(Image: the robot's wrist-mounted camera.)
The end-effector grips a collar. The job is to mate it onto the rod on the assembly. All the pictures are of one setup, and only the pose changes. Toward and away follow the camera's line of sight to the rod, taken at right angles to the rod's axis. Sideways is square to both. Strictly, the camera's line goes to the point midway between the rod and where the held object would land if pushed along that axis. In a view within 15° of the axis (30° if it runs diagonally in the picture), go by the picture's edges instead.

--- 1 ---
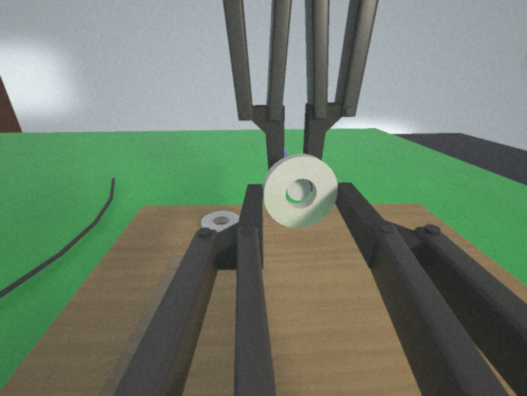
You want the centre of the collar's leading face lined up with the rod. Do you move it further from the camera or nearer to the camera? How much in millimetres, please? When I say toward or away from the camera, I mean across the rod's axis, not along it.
2 mm further
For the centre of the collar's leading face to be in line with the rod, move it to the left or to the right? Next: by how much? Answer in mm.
1 mm right

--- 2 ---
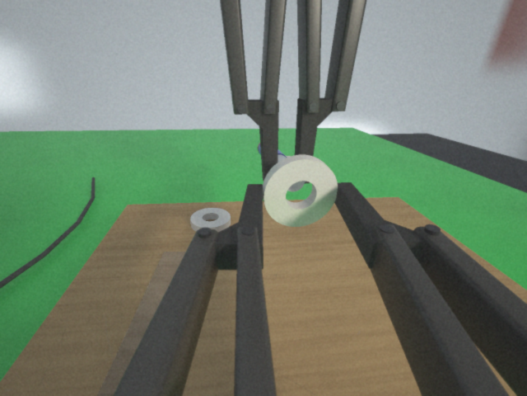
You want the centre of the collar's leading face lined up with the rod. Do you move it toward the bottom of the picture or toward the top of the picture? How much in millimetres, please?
1 mm up
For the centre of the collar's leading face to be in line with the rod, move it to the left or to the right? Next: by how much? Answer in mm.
1 mm right
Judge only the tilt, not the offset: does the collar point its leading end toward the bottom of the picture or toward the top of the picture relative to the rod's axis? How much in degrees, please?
7.2° up

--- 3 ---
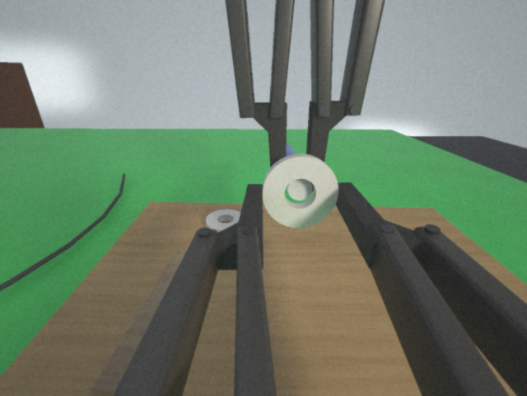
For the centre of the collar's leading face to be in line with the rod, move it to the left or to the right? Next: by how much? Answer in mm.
1 mm right
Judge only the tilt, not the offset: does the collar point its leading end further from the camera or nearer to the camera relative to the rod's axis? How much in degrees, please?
0.0°

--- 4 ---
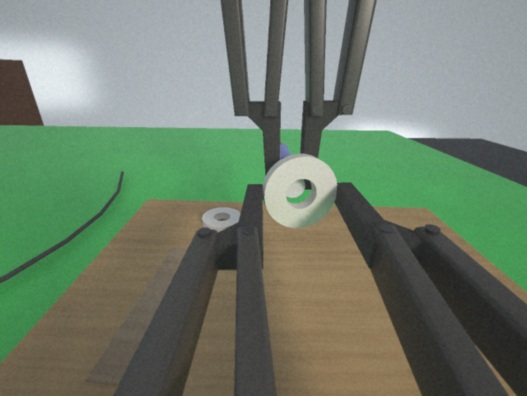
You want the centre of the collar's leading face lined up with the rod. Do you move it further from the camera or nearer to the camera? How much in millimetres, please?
1 mm nearer
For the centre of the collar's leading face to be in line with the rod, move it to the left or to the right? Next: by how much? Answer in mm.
1 mm left
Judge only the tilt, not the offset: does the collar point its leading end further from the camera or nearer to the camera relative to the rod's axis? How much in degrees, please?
4.4° nearer

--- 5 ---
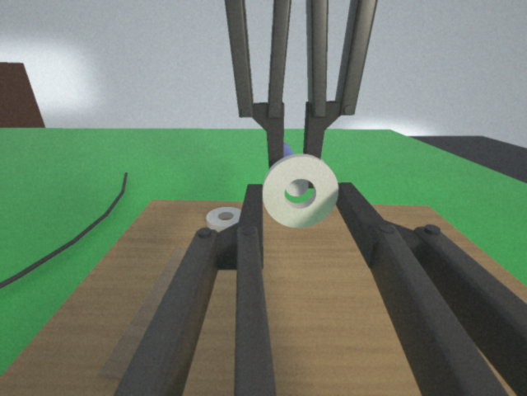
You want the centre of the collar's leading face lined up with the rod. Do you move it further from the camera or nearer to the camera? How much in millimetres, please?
0 mm
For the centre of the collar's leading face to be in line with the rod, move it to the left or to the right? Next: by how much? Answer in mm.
0 mm
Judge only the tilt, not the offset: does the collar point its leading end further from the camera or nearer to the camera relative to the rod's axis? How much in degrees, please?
0.0°

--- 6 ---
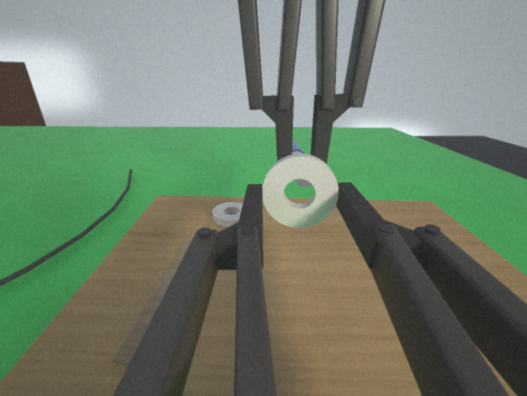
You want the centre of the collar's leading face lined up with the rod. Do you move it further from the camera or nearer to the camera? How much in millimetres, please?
1 mm nearer
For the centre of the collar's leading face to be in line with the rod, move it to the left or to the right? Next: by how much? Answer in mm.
6 mm right

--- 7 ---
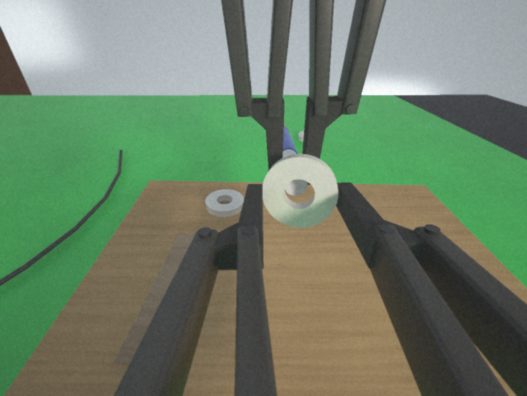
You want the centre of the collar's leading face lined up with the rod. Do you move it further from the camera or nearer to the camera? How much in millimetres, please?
1 mm further
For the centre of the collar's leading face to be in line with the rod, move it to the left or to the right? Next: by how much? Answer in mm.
1 mm left
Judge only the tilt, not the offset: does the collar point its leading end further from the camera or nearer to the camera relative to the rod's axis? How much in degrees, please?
10.1° further
